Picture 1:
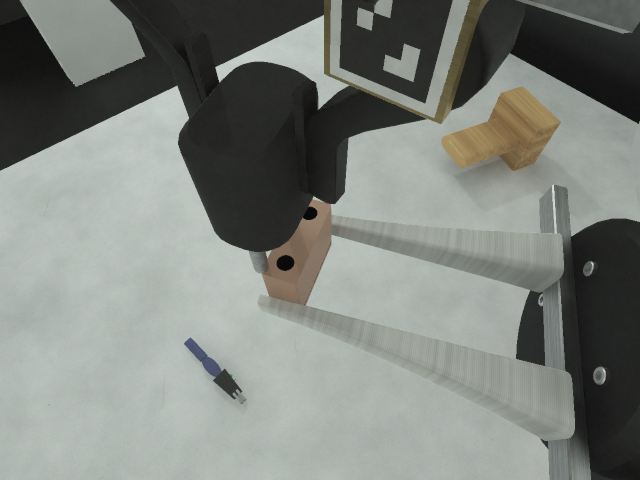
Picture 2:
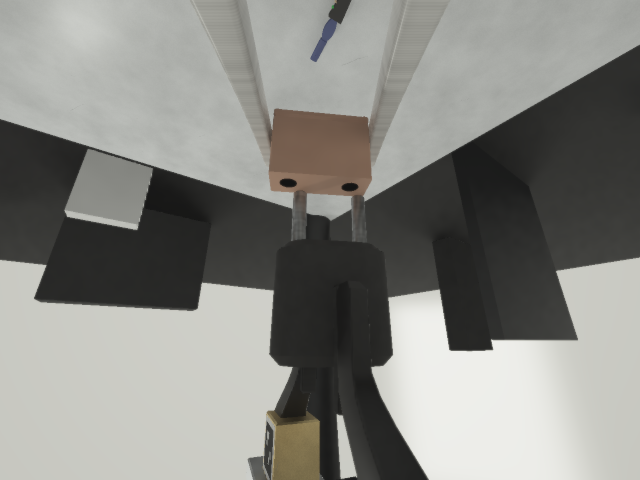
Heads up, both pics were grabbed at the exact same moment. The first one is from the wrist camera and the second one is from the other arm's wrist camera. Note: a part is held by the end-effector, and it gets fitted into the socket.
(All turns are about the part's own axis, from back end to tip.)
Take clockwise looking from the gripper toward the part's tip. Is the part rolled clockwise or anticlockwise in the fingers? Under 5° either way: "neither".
anticlockwise
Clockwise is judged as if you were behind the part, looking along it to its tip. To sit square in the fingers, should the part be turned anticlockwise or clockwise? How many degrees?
12.4° clockwise
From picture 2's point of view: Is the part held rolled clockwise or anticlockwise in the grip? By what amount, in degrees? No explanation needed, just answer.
12.4° anticlockwise
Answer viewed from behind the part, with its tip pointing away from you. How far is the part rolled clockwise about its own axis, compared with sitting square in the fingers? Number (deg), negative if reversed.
-12.4
